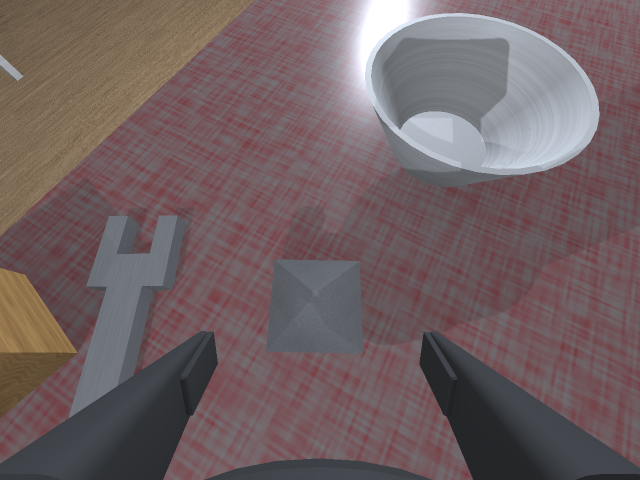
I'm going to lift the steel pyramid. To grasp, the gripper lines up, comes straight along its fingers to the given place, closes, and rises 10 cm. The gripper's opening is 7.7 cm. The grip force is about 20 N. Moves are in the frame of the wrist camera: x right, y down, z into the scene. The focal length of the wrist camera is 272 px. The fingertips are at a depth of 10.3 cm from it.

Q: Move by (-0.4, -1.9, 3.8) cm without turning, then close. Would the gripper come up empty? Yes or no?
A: Yes
